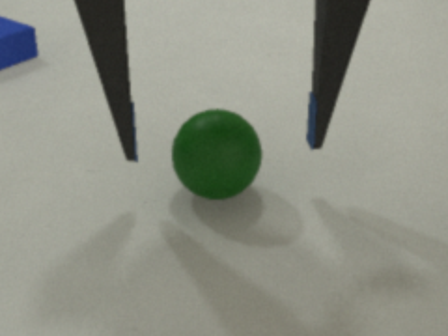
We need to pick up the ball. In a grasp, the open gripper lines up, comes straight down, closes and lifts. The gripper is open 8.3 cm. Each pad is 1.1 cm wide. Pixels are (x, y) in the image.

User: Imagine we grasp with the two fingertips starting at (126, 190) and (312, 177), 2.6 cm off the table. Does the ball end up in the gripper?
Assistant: No
